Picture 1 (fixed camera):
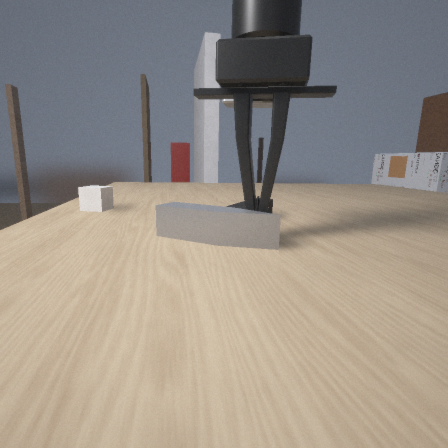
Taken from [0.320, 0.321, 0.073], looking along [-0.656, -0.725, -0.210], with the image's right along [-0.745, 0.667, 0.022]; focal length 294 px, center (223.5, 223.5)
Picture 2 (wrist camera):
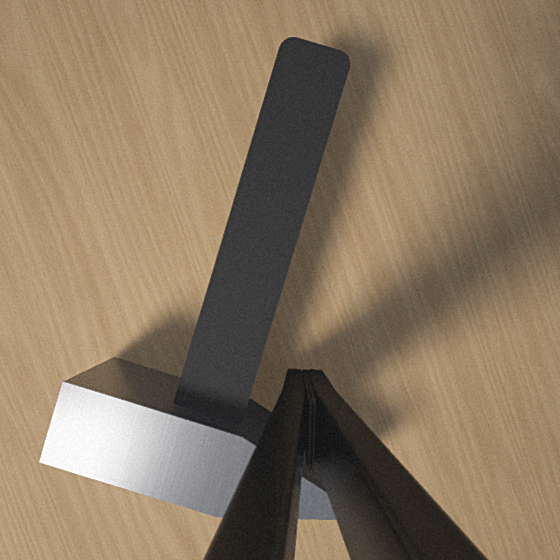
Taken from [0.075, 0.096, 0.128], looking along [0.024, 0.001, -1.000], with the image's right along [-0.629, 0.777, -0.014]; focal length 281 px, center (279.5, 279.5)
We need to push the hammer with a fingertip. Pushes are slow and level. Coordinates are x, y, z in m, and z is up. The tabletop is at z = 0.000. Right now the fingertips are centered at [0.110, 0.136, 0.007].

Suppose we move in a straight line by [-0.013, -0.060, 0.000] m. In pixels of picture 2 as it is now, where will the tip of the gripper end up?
[215, 284]

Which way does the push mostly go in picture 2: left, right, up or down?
up

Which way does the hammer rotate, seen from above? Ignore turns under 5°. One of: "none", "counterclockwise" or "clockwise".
counterclockwise
